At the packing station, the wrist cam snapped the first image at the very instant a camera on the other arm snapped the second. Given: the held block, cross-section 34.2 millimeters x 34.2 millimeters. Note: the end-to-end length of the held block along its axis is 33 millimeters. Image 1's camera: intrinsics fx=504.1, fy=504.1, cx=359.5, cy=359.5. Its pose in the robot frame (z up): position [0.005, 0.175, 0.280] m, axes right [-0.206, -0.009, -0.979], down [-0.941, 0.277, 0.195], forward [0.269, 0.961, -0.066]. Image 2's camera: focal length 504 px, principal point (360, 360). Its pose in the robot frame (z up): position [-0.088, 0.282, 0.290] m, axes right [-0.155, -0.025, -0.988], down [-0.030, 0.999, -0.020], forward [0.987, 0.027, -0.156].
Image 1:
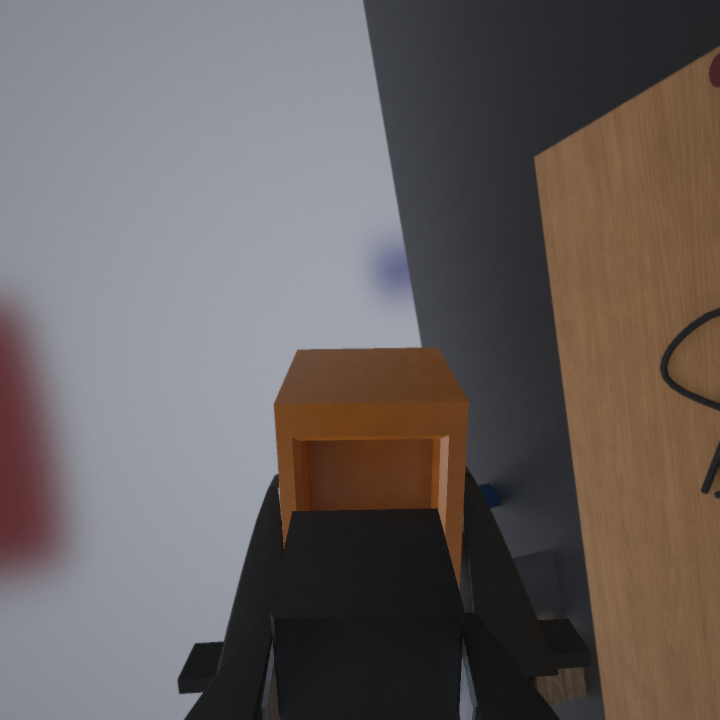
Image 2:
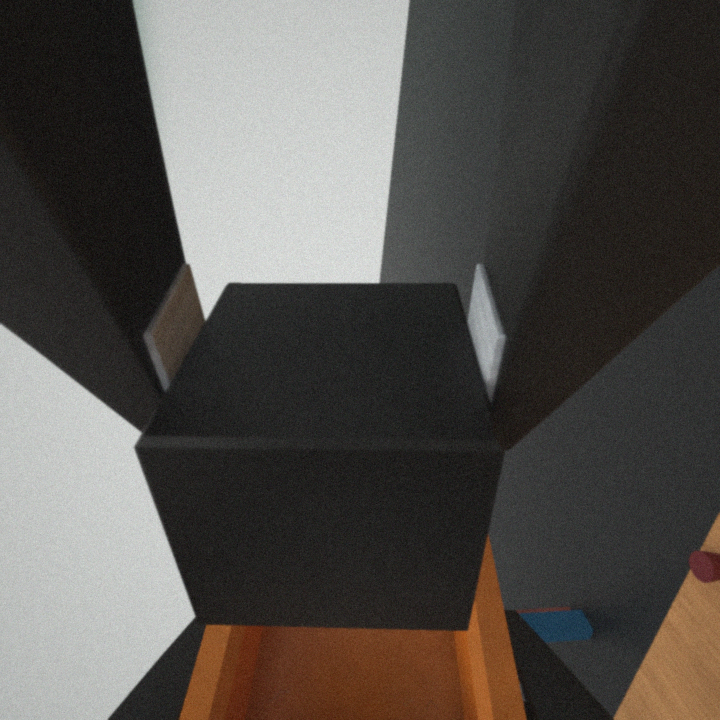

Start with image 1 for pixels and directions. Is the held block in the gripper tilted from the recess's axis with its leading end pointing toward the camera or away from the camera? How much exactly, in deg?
0°
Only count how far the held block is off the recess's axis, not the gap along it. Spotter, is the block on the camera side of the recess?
No
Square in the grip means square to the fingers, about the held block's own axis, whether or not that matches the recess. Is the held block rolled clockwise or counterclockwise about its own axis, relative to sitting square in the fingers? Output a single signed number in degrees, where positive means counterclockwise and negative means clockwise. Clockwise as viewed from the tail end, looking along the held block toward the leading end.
0
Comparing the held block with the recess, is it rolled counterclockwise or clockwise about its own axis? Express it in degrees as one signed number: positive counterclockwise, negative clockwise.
0
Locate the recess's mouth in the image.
(371, 505)
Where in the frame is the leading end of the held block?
(366, 568)
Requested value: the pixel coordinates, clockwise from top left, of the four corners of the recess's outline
(299, 443), (441, 441), (437, 561), (306, 563)
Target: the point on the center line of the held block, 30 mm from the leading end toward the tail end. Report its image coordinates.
(368, 677)
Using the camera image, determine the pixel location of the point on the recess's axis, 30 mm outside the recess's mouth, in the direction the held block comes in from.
(374, 576)
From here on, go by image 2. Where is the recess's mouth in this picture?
(355, 600)
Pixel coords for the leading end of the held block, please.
(340, 520)
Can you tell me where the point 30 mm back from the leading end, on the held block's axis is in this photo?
(332, 360)
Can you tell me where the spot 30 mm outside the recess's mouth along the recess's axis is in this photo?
(352, 490)
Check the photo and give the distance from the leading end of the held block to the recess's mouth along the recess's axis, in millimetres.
25.1 mm
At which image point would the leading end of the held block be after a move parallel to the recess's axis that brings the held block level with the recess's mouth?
(345, 608)
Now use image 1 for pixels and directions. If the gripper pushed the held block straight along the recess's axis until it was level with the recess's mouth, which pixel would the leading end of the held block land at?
(364, 510)
